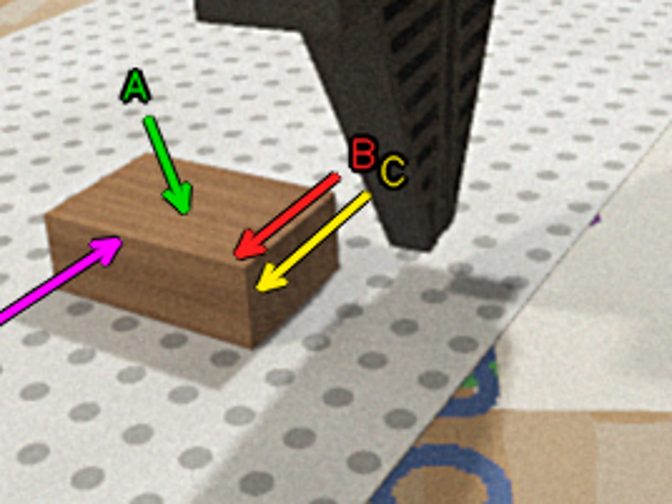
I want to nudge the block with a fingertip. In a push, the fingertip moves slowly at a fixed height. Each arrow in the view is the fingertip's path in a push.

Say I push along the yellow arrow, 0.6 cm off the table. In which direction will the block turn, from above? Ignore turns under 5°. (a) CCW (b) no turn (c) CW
c
